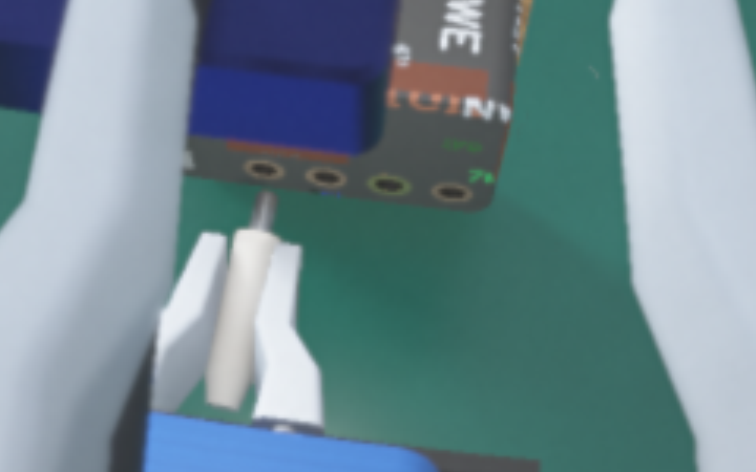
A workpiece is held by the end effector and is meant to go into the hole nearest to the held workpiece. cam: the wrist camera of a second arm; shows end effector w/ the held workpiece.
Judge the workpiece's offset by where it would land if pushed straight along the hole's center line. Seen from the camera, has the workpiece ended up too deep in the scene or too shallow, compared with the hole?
Too deep

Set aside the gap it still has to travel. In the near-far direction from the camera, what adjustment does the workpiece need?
Move it nearer the camera.

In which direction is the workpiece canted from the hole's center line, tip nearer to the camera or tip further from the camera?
Nearer

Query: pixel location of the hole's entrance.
(264,169)

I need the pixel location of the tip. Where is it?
(268,193)

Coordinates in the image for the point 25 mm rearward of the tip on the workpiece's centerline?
(246,296)

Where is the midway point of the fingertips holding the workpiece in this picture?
(250,273)

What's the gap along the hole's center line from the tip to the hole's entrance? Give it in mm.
4 mm

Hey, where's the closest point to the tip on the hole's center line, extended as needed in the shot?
(260,186)

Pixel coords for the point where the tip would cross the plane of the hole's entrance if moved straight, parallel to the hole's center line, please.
(271,176)

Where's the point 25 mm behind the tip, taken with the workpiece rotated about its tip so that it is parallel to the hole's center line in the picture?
(250,294)

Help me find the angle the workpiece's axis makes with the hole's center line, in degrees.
5
